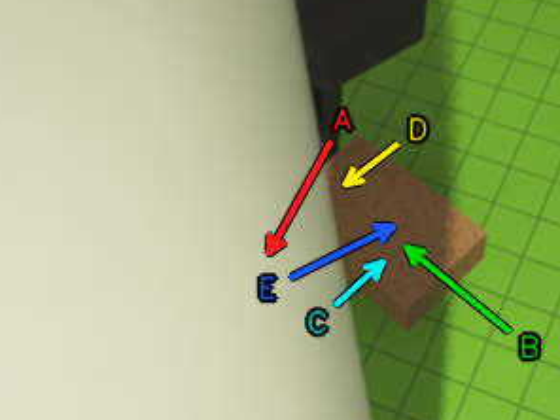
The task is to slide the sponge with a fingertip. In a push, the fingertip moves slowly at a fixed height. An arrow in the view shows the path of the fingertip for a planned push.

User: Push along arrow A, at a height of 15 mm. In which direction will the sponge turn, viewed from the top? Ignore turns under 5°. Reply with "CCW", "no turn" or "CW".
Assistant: CCW
